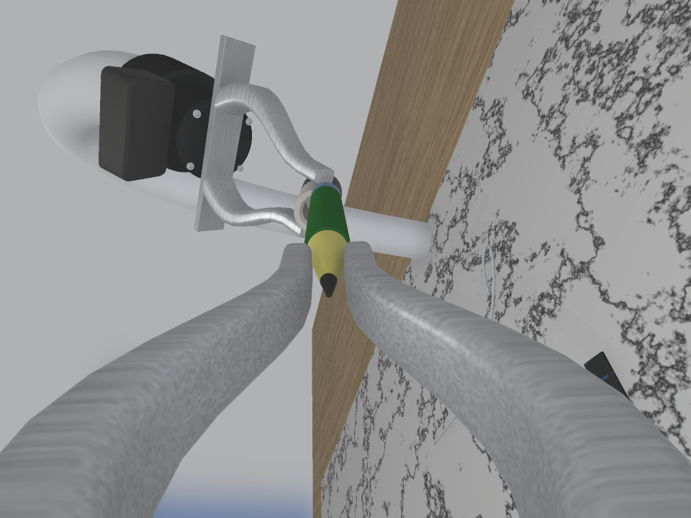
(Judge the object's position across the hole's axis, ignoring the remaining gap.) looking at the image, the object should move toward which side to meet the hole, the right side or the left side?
the left side

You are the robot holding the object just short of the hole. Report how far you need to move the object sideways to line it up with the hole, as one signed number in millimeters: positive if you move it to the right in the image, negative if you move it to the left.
-3 mm

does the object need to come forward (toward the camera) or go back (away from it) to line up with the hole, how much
back, 9 mm

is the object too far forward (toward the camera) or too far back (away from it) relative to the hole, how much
too far forward, 9 mm

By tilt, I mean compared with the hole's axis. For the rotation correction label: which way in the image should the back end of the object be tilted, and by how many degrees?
Left, 2°

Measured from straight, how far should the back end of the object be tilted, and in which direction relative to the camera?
5°, away from the camera

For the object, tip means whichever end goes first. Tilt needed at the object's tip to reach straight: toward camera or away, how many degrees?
Toward, 5°

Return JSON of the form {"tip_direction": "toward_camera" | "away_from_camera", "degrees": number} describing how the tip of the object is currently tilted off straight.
{"tip_direction": "away_from_camera", "degrees": 5}
